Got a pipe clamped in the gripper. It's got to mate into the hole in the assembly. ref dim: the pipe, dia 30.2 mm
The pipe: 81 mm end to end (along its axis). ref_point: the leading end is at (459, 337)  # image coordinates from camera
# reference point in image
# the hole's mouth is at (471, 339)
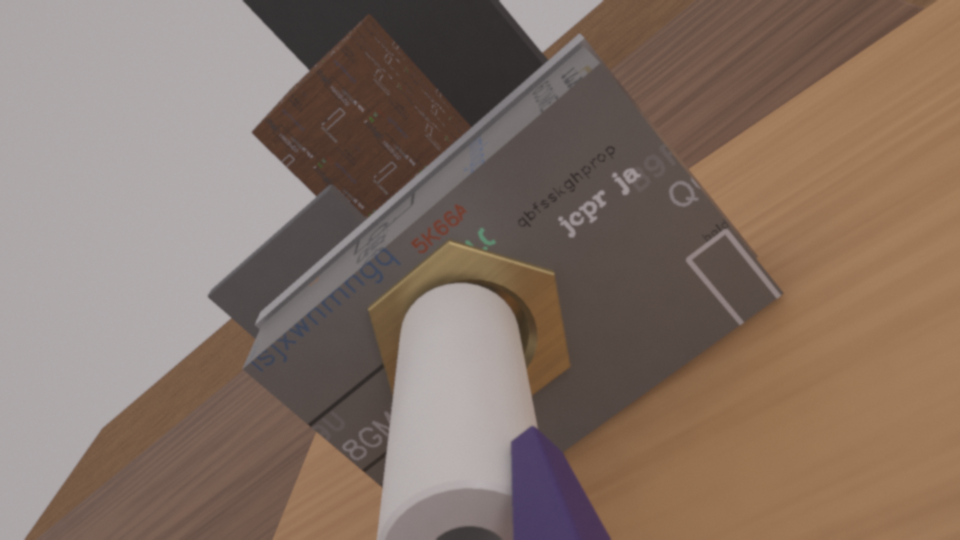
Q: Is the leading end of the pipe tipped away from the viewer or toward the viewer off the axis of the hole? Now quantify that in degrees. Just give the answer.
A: 2° away

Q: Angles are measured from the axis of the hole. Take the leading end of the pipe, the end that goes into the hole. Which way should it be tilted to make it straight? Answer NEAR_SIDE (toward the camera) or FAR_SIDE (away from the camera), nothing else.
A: NEAR_SIDE

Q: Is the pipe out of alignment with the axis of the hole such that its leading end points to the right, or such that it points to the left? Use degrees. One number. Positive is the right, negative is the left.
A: 0

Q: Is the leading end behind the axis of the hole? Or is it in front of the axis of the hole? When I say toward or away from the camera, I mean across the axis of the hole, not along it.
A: In front
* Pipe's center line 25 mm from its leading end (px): (461, 387)
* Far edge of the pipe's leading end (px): (462, 389)
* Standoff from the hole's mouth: 3.3 mm
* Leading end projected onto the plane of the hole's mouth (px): (459, 331)
